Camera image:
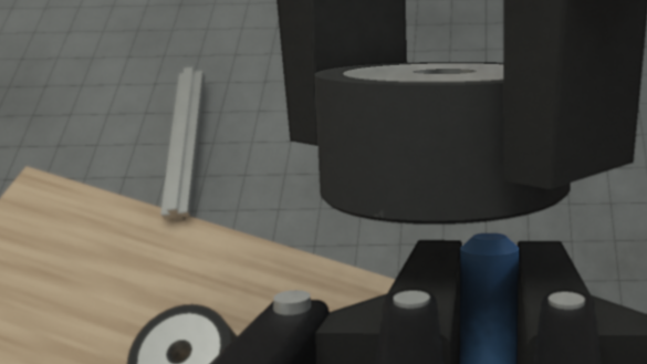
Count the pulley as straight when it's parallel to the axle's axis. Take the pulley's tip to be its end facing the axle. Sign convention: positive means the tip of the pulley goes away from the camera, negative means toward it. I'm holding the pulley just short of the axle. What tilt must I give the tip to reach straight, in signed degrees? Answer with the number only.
-5

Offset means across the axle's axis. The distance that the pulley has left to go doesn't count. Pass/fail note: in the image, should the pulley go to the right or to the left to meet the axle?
To the right

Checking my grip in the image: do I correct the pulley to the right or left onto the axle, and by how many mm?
Right, 7 mm

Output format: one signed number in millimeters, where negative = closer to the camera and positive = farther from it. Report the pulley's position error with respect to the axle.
-4

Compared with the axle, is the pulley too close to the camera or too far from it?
Too close
